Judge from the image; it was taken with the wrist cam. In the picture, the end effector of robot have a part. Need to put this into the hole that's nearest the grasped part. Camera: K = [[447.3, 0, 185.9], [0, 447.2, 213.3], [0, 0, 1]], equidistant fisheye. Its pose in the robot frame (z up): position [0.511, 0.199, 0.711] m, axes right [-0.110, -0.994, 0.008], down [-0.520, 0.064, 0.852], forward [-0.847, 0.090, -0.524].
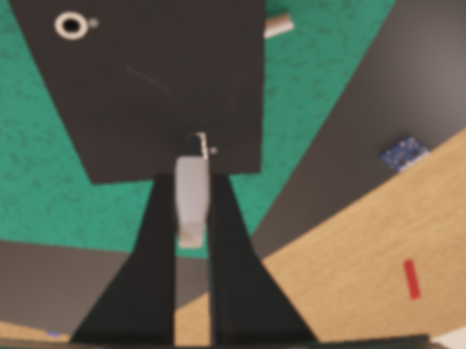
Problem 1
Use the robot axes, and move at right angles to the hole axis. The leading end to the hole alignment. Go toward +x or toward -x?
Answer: -x

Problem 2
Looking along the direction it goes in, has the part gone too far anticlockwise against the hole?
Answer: No

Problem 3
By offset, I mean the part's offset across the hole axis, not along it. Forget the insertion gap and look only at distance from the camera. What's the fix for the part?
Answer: Move it away from the camera.

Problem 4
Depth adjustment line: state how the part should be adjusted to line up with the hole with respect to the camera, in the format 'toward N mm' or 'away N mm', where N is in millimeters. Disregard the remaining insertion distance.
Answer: away 2 mm

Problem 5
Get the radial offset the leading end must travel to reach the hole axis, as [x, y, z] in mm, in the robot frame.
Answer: [-1.8, -1.2, 0.0]

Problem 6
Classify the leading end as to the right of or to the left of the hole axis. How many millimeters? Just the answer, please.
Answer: Left, 1 mm

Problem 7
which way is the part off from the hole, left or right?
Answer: left

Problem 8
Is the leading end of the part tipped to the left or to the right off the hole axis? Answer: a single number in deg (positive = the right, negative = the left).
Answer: 1

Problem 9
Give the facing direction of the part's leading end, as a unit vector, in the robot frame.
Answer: [0.01, -0.01, -1.00]
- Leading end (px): (191, 151)
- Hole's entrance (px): (195, 151)
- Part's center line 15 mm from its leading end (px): (191, 194)
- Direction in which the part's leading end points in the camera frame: [0.00, -0.86, 0.51]
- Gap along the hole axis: 2 mm
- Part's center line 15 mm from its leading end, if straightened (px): (192, 194)
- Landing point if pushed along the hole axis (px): (191, 147)
